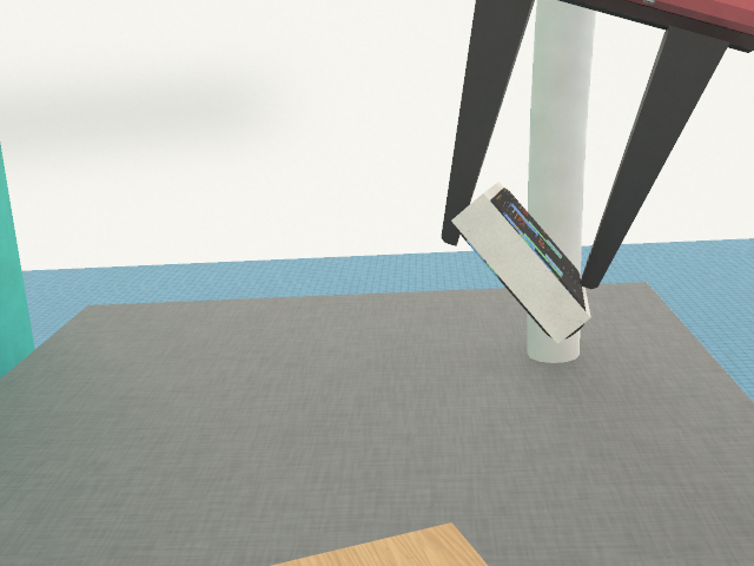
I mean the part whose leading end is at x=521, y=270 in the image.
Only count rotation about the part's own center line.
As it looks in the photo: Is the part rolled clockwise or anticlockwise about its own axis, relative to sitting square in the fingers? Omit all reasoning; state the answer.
Clockwise

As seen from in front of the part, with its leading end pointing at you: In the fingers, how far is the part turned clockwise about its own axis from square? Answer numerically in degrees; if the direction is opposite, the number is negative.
+32

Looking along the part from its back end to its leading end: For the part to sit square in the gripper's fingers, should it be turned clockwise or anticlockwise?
Clockwise

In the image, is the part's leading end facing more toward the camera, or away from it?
Toward
